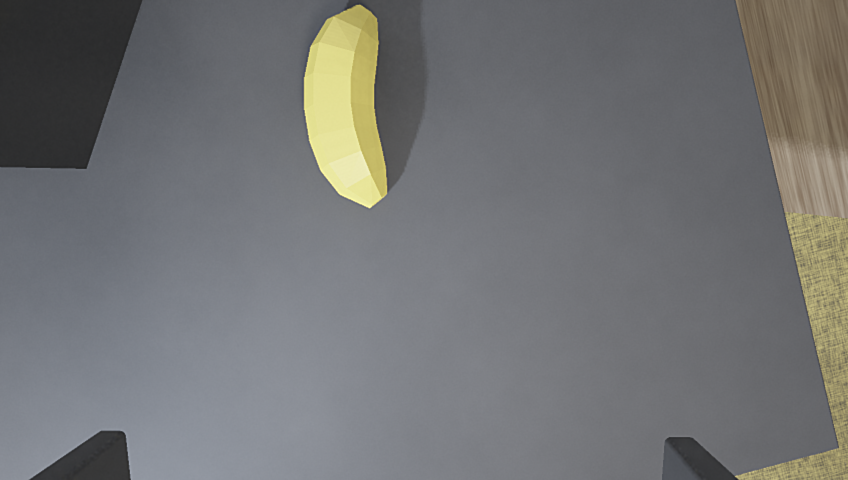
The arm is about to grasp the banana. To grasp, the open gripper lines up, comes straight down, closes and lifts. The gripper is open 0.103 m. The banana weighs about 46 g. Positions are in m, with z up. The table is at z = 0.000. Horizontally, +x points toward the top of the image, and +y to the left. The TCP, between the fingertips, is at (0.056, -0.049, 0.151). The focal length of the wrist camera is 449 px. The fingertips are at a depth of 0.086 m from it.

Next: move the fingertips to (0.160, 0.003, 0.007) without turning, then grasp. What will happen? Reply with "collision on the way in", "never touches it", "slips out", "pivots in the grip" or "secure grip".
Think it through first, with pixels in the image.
Open fingertips: (206, 74) and (418, 70)
Their height above the table: 0.007 m
Way in: clear.
The fingers overlap it by 0.021 m from their tips.
Width at the pads: 0.031 m
Once gripped, the pads press on it about 5° from head-on.
Weight: about 46 g
Center of mass: (345, 107), 0.017 m horizontally from the middle of where it's gripped
The pads can hold that.
Answer: secure grip
